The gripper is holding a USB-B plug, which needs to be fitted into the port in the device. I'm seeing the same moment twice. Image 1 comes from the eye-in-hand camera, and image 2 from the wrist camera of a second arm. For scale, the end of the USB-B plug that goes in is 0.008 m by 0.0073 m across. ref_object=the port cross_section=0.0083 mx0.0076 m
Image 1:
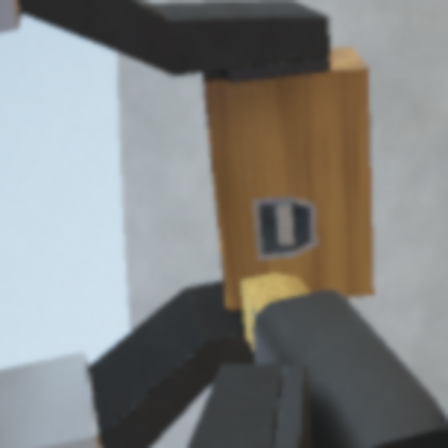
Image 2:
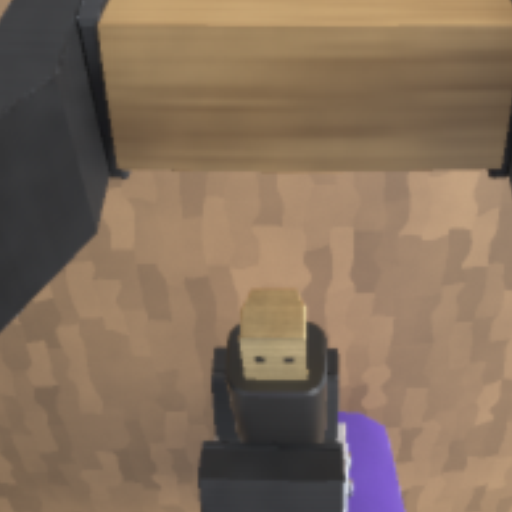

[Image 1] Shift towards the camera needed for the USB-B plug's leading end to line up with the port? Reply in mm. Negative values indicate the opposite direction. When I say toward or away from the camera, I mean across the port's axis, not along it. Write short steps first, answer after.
Image 1: tip at (271, 302), port at (285, 227)
Image 2: tip at (273, 313), port at (258, 113)
Let g be the gap along the axis, d the offset away from image 1's camera, and s the offset to the right in image 1
s ≈ -3.9 mm
In image 1 it looks 8.8 mm out along the axis: 0.38 g + 0.92 d + 0.03 s = 8.8
In image 2 it looks 24.6 mm out along the axis: 0.83 g - 0.09 d - 0.55 s = 24.6
Solving: g = 26.9 mm, d = -1.4 mm
=> -1.4
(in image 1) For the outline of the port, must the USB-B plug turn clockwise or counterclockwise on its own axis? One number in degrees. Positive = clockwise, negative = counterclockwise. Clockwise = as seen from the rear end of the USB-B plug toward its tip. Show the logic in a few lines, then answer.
Across its tip, its midline runs from (243, 308) to (298, 296)
Matched to the port, that would run from (243, 308) to (298, 296)
So it's rolled about 0°
=> 0
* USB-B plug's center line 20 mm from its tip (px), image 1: (326, 379)
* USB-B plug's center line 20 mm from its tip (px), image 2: (278, 380)
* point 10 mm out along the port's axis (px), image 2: (260, 186)
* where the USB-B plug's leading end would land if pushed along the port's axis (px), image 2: (267, 135)
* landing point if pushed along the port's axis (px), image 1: (259, 222)
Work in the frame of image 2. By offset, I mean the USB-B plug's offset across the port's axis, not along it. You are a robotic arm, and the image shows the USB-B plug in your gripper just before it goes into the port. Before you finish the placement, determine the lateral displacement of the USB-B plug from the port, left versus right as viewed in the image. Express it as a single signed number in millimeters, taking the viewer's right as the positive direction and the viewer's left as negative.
+0.9 mm
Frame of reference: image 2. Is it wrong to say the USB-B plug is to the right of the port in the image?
No
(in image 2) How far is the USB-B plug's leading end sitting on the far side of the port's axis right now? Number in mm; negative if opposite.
-4.0
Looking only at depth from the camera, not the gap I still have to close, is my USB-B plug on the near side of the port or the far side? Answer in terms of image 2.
It's on the near side.
